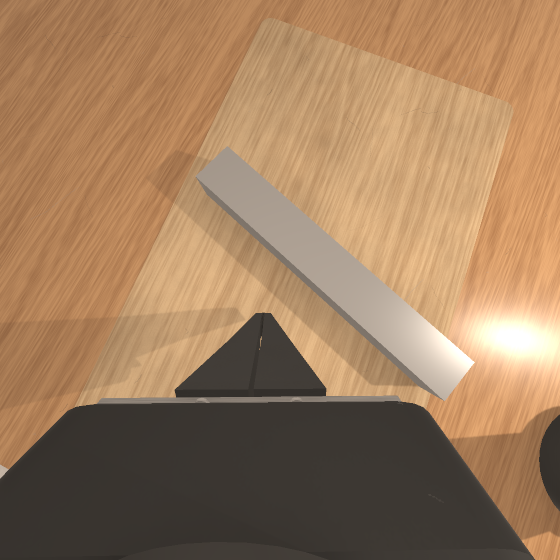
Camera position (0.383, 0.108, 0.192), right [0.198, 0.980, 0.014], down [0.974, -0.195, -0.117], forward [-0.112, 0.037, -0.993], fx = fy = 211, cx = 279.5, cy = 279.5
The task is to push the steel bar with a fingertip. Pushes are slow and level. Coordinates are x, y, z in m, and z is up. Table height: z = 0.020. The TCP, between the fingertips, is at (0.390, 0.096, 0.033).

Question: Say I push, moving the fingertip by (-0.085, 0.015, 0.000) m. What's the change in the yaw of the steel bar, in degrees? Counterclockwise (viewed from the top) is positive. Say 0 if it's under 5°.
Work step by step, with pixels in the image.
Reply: The push goes from (263, 318) to (261, 207).
In the image, it goes mostly up.
The center of mass is at (324, 268).
The push's line passes left of the center of mass.
Pushing up, left of the center of mass, turns it clockwise.
Answer: -11

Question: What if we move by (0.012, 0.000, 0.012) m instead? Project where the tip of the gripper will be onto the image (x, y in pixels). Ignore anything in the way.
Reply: (265, 336)
